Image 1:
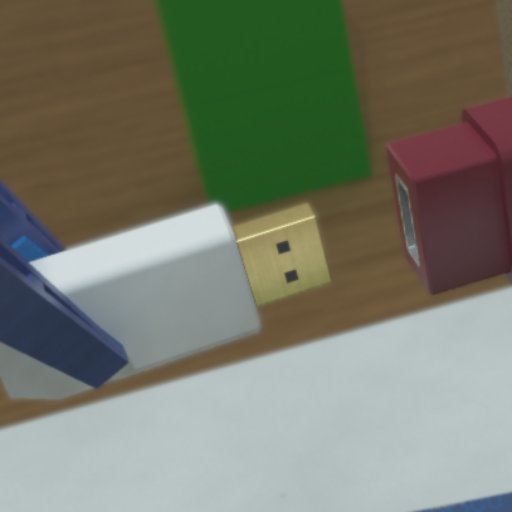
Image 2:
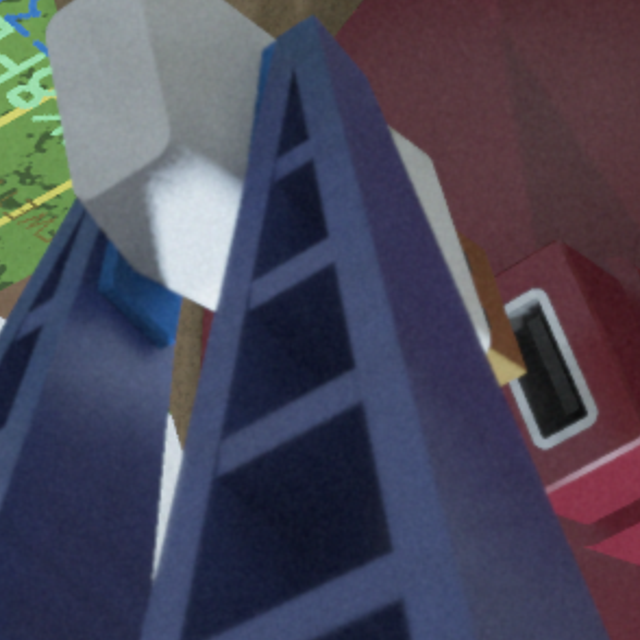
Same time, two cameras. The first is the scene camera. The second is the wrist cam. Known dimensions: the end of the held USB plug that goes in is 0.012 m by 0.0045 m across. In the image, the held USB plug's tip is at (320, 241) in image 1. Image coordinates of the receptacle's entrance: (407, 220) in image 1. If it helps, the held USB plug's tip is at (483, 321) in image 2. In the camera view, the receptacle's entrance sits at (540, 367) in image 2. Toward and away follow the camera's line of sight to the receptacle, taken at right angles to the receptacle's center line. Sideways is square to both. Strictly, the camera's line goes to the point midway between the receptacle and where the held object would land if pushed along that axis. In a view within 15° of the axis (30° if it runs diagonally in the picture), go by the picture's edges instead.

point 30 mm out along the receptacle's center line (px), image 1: (210, 276)
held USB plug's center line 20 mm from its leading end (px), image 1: (188, 284)
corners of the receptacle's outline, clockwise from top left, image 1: (397, 178), (406, 192), (418, 262), (408, 247)
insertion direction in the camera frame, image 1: [0.92, -0.28, 0.28]
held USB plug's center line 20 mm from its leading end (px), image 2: (354, 239)
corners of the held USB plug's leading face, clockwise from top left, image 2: (440, 272), (485, 248), (528, 373), (480, 397)
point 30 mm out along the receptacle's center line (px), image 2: (365, 276)
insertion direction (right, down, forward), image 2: [0.56, 0.30, 0.77]
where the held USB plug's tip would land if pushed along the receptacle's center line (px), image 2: (551, 358)
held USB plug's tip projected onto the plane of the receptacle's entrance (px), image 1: (405, 217)
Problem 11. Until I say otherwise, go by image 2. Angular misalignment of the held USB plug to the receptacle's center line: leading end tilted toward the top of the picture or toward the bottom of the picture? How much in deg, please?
down, 2 degrees
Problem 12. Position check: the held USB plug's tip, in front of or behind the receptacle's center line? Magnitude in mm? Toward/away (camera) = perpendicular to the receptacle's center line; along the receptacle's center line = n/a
in front, 0.6 mm
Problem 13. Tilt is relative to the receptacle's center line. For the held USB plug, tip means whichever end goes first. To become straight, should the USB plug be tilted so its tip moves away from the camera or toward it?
It should be tilted so its tip moves away from the camera.
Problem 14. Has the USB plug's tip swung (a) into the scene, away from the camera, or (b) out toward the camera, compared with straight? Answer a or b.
b
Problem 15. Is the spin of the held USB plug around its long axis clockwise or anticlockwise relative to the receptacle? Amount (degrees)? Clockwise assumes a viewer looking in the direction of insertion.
clockwise, 3 degrees
